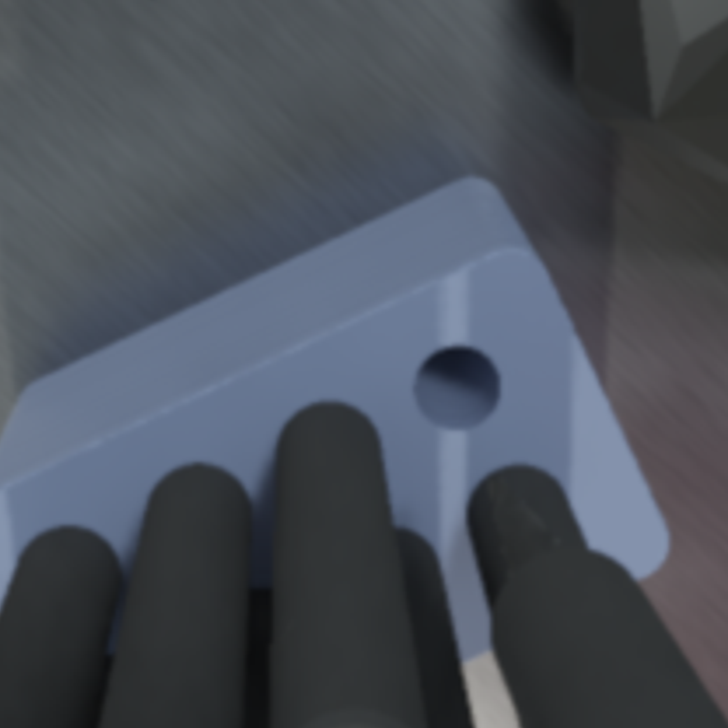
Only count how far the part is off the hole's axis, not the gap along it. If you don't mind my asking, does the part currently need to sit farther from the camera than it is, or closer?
farther

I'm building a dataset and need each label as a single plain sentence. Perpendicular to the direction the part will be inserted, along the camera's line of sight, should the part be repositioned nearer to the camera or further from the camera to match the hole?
It should be repositioned further from the camera.

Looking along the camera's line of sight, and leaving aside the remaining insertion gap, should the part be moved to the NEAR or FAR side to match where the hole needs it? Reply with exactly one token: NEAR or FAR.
FAR

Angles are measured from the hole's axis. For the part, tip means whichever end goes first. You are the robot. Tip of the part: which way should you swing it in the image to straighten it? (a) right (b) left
a

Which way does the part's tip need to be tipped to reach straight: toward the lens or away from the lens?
Toward the lens, by 2°.

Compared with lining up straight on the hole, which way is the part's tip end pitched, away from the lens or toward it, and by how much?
Away from the lens, 2°

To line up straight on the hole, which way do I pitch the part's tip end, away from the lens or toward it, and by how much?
Toward the lens, 2°
